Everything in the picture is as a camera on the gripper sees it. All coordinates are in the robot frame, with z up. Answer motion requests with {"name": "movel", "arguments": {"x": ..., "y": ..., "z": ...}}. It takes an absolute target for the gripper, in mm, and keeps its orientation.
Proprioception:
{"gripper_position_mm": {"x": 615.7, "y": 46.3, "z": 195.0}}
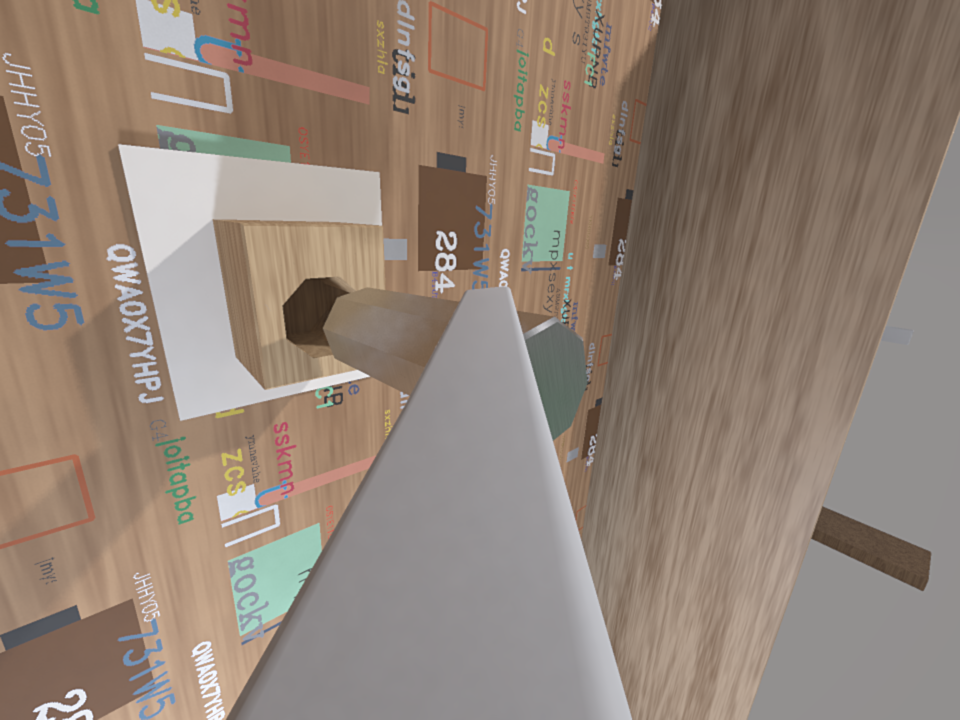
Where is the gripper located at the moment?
{"x": 615.7, "y": 46.3, "z": 195.0}

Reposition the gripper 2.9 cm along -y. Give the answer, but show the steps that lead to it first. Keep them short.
Now at {"x": 615.7, "y": 46.3, "z": 195.0}
Move by {"x": 0.0, "y": -29.0, "z": 0.0}
x: 615.7 + 0.0 = 615.7
y: 46.3 - 29.0 = 17.3
z: 195.0 + 0.0 = 195.0
=> {"name": "movel", "arguments": {"x": 615.7, "y": 17.3, "z": 195.0}}
